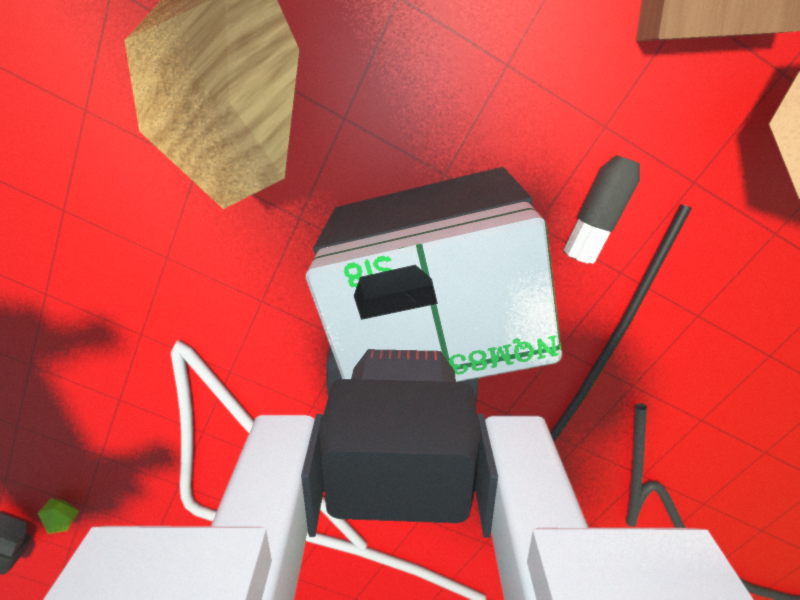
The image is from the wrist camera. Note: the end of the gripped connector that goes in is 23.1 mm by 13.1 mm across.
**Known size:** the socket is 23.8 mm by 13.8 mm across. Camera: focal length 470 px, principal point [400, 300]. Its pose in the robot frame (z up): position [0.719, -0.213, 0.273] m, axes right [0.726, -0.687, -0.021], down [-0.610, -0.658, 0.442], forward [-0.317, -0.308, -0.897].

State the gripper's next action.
Turn the gripped connector 14 degrees counterclockwise, as seen from its rear end. Shift the gripped connector 3.7 mm left and 3.8 mm closer to the camera. Then push it straight in.
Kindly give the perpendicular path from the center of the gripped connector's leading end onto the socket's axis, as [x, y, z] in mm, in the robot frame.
[0.1, 5.3, 0.0]
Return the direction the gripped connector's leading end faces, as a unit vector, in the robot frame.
[0.01, -0.02, -1.00]
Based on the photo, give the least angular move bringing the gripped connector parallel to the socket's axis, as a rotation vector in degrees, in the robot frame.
[1, 1, 0]
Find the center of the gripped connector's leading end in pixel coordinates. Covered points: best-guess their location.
[403, 373]
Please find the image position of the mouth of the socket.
[393, 291]
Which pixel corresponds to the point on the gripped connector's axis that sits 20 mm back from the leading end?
[400, 434]
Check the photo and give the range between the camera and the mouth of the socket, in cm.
13.8 cm
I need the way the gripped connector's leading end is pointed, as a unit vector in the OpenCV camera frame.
[0.04, -0.44, 0.90]
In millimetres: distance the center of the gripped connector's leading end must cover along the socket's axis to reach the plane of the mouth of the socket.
35.6 mm
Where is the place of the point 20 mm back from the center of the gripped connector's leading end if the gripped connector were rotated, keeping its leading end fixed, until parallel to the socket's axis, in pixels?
[402, 434]
